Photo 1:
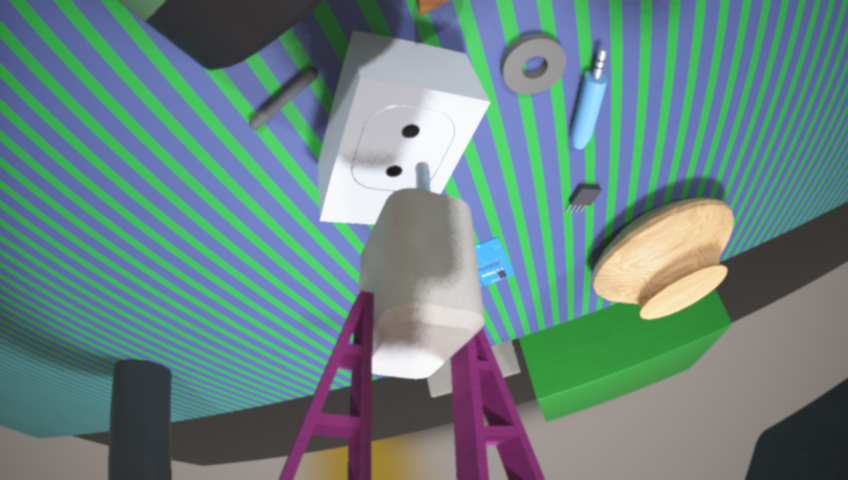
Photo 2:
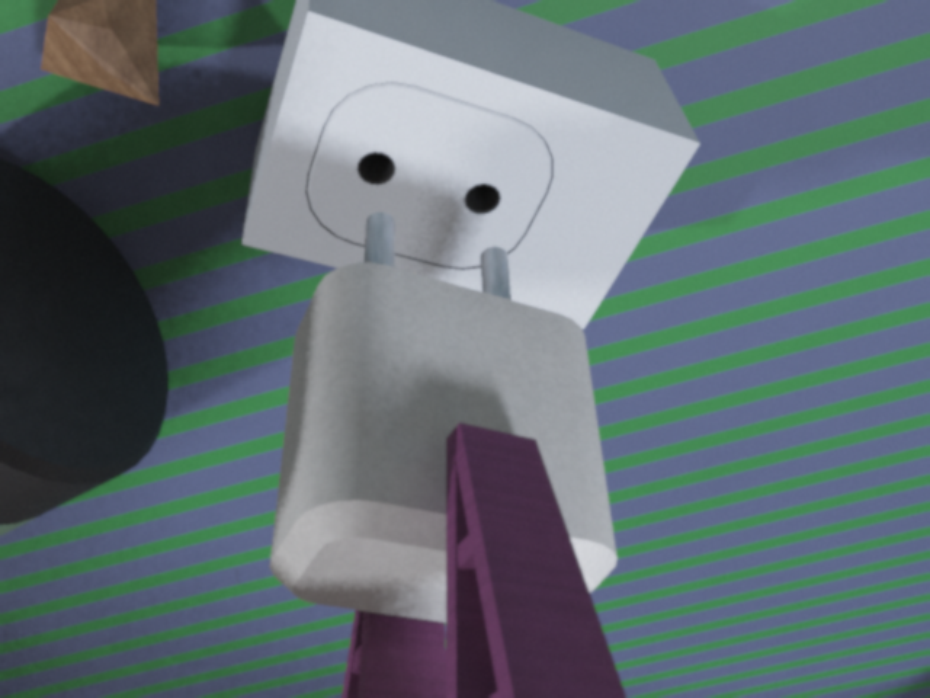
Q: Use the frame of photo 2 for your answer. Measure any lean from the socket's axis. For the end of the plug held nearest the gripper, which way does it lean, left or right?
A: left

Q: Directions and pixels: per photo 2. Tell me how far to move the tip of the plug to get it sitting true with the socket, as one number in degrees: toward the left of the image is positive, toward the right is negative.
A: 4°

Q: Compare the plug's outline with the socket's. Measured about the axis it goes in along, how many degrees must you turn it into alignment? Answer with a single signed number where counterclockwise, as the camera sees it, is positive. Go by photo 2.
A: +2 degrees

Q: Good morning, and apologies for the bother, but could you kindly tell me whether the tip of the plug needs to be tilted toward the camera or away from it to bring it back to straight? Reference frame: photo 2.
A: Away

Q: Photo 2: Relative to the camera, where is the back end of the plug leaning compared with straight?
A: Away from the camera
